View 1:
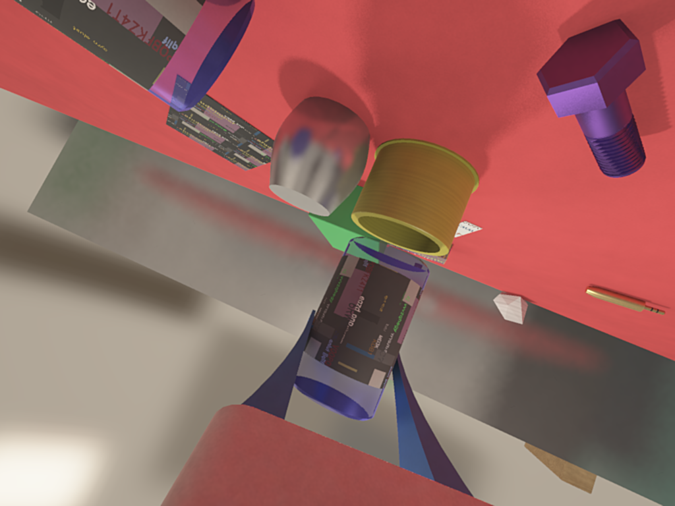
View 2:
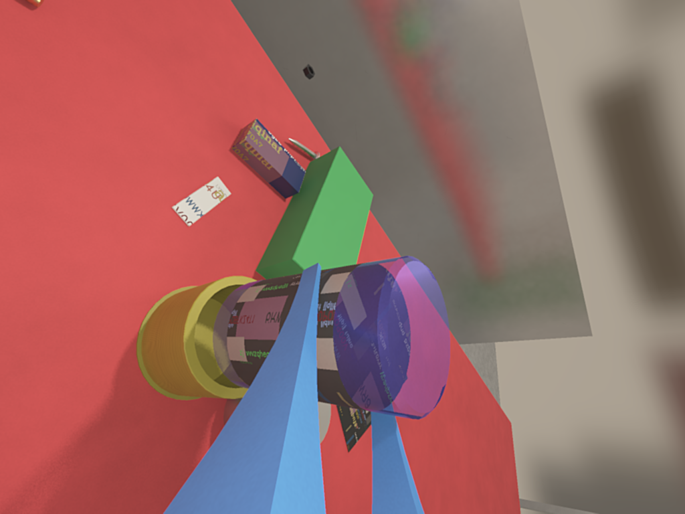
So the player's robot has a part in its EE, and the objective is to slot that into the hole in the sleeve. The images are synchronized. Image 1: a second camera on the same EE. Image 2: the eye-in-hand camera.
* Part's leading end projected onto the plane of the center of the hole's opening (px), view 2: (243, 334)
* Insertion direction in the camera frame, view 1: [0.39, -0.91, 0.11]
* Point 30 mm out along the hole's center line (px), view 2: (282, 328)
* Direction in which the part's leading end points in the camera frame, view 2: [-0.78, 0.15, 0.60]
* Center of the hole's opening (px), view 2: (243, 333)
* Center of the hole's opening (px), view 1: (397, 235)
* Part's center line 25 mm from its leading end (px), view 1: (373, 293)
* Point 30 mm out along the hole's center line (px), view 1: (378, 280)
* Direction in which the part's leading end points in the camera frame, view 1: [0.41, -0.89, 0.19]
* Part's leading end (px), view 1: (389, 255)
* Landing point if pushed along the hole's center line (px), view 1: (397, 235)
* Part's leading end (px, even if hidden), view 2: (259, 332)

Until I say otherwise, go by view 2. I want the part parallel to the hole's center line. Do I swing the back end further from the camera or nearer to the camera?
Further

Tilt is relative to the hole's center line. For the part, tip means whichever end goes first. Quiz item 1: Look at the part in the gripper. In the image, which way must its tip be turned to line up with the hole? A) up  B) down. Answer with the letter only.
B

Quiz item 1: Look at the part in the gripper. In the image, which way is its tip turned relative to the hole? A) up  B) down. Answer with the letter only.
A
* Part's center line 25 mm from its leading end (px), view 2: (293, 332)

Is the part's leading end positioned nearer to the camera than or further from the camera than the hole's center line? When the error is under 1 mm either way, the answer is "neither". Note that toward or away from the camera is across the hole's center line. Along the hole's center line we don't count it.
neither
